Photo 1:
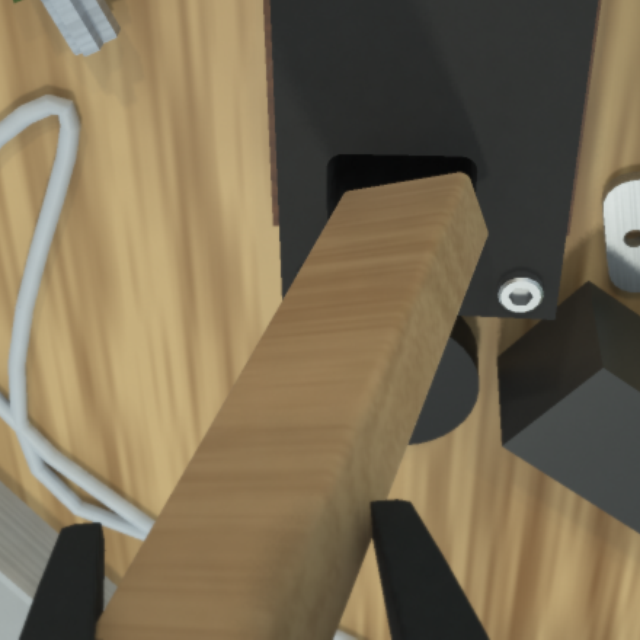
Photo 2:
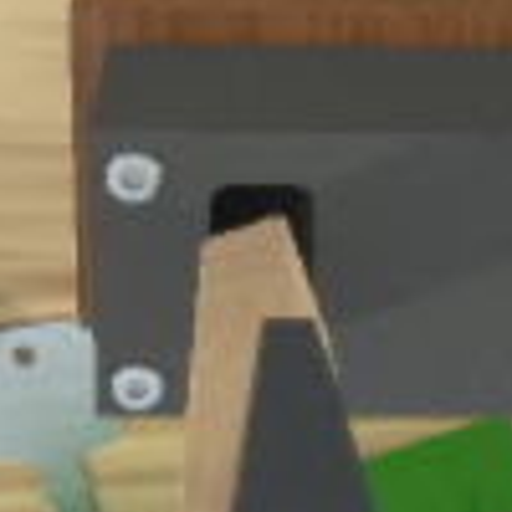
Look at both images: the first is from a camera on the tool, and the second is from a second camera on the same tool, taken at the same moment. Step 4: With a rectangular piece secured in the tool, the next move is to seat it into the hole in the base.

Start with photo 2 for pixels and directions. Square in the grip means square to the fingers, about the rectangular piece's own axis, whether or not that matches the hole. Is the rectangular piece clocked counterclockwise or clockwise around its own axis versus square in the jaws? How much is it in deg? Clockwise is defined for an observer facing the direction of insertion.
20.5 degrees counterclockwise
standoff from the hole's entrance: 6.0 mm
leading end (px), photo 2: [266, 298]
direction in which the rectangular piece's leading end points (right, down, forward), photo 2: [-0.05, -0.16, 0.99]
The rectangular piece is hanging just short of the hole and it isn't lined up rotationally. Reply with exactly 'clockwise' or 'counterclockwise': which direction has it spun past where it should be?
counterclockwise
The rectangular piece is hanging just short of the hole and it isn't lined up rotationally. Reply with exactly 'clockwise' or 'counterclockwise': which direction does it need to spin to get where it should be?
clockwise
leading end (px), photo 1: [413, 215]
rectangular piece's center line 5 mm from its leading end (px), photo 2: [267, 310]
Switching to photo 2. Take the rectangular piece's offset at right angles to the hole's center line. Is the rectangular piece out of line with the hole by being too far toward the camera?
No
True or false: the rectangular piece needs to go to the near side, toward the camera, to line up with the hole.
True
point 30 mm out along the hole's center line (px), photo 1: [393, 327]
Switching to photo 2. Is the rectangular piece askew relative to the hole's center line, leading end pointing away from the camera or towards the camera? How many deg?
13.4 degrees away
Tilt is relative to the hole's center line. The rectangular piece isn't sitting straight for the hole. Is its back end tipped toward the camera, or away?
Toward
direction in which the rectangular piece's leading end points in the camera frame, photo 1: [0.39, -0.57, 0.72]
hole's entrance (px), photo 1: [400, 195]
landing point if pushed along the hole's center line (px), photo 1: [414, 192]
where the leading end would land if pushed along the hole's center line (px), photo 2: [265, 274]
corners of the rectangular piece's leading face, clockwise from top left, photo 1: [339, 192], [467, 170], [490, 239], [365, 256]
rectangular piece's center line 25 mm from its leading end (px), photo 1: [361, 325]
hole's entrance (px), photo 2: [261, 260]
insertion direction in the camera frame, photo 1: [0.16, -0.59, 0.79]
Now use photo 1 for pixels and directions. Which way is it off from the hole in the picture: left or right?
Right
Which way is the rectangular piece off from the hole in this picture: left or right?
right
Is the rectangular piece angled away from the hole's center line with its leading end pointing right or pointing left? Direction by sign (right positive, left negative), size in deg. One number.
13.4
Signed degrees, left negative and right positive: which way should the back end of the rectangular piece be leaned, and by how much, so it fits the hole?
+13.4°
